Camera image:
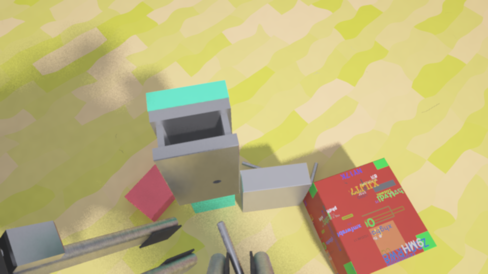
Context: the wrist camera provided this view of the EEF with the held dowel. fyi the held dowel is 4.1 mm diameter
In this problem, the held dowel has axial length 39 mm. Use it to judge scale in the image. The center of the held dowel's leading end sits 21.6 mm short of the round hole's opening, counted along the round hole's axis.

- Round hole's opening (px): (217, 181)
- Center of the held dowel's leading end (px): (220, 222)
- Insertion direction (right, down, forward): [-0.21, -0.87, 0.45]
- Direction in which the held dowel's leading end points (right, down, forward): [-0.38, -0.82, 0.43]
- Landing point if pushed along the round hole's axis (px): (213, 182)
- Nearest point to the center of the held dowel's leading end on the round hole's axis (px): (224, 221)

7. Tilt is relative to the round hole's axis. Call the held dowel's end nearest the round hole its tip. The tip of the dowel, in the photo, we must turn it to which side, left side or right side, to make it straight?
right
